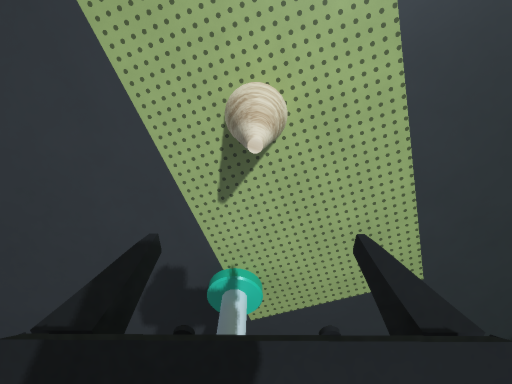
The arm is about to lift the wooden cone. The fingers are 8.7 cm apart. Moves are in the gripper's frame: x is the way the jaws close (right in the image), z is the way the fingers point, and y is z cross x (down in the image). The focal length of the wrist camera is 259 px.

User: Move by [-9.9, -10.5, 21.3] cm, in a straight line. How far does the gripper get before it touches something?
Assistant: All the way

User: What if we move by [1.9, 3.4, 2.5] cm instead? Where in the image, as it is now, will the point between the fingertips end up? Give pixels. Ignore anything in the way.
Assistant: [289, 262]

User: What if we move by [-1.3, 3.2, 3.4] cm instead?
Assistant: [236, 250]

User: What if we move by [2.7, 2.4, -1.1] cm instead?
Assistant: [317, 301]

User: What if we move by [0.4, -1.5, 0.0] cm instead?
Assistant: [266, 213]

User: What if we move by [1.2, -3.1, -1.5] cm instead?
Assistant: [290, 197]

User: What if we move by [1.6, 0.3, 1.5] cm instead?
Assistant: [289, 228]

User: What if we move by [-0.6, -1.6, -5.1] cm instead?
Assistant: [232, 317]

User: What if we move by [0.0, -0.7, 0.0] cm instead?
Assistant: [257, 228]
